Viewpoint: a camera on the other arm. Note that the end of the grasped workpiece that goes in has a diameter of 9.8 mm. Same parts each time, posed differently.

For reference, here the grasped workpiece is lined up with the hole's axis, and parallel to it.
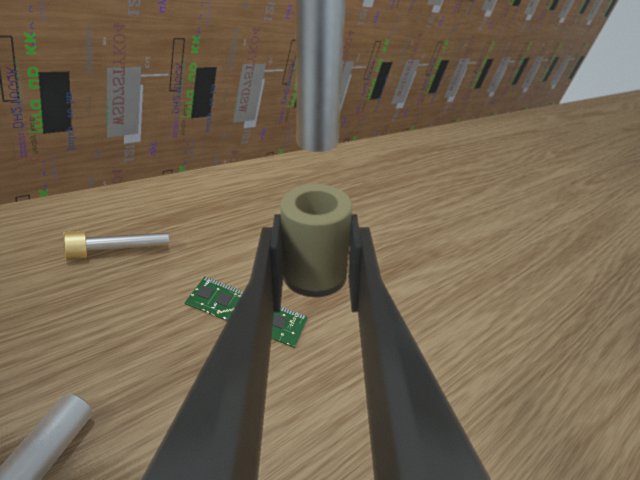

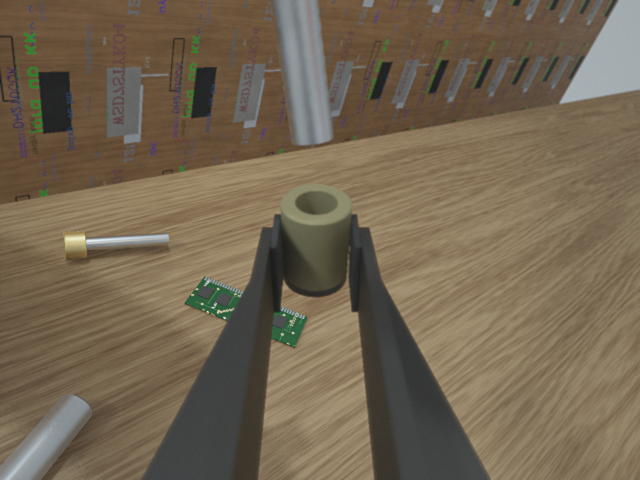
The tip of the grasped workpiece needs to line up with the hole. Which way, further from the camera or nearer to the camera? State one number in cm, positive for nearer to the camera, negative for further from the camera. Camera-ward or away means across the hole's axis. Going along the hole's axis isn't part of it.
-0.1
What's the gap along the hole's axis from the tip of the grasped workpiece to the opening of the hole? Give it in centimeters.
1.8 cm

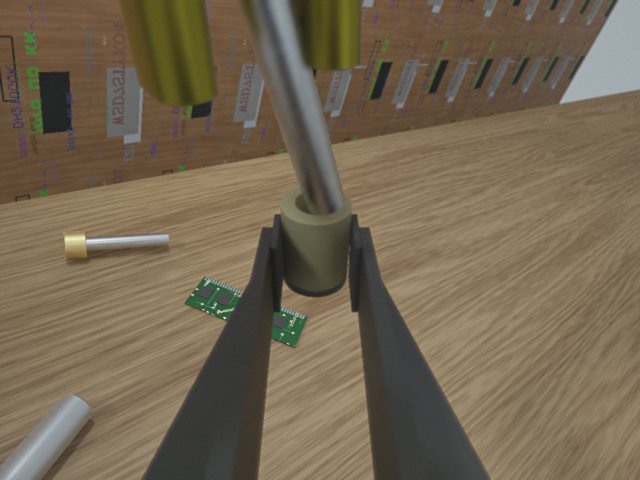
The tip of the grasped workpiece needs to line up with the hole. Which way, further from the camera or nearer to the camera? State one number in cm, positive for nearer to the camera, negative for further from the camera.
-0.3
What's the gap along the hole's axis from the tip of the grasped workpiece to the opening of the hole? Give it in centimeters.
0.3 cm

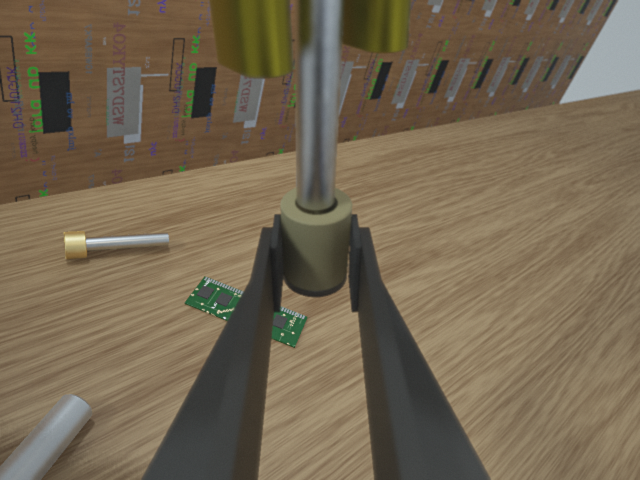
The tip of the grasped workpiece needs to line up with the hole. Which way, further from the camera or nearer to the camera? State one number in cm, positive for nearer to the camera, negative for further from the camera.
0.0
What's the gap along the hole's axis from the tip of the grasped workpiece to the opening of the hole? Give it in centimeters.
0.1 cm

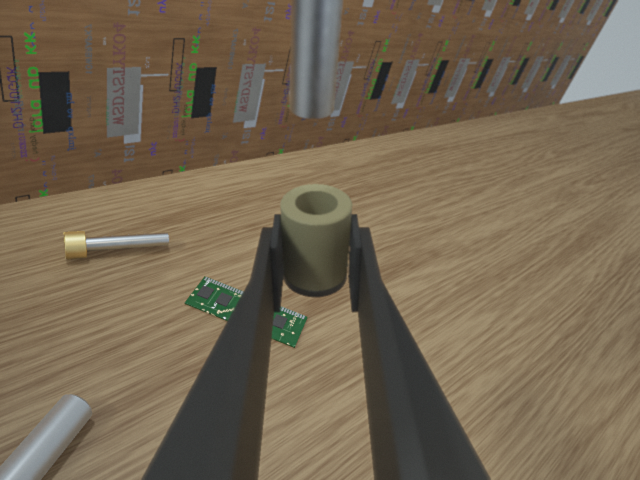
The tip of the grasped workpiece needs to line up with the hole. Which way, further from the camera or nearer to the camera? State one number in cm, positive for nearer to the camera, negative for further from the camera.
-0.2
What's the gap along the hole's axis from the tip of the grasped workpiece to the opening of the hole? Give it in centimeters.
2.6 cm

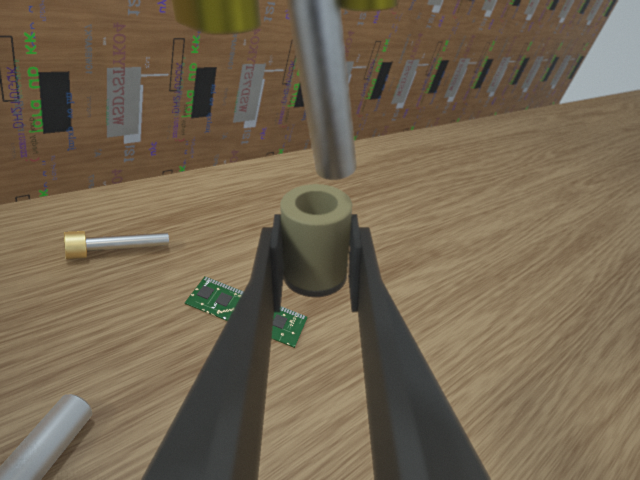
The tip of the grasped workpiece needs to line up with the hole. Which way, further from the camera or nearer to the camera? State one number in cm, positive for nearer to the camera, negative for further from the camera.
-0.2
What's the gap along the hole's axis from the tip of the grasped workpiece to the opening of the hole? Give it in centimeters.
1.2 cm
